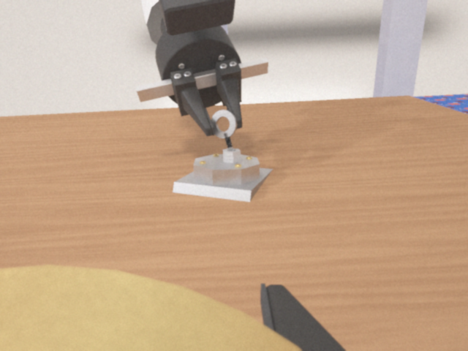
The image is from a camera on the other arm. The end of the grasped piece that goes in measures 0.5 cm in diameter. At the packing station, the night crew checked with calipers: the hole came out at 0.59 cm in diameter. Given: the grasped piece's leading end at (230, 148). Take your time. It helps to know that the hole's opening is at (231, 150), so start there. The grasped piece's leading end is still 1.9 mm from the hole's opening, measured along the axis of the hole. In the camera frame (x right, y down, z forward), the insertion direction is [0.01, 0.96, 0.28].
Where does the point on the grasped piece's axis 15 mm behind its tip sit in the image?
(225, 129)
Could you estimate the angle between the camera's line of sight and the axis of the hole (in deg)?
78
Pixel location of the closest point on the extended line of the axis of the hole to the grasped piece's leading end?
(231, 147)
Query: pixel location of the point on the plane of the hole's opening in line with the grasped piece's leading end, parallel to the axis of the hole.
(230, 150)
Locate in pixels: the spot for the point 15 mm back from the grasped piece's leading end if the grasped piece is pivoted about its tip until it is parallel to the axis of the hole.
(230, 128)
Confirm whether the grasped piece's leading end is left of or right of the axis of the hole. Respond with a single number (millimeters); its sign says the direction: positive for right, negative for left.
-0.9
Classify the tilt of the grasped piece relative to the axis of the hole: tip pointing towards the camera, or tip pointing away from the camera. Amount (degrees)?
Can't tell exactly from this view: probably between 21 degrees towards and 9 degrees away. I'd look again from closer, or from another side.
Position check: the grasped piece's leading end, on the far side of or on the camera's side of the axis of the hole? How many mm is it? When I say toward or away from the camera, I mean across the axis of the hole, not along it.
Unclear from this view: somewhere between 14.0 mm to the camera's side and 2.0 mm to the far side. I'd look again from closer, or from another side.
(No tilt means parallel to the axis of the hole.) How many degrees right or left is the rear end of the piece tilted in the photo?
15° left.
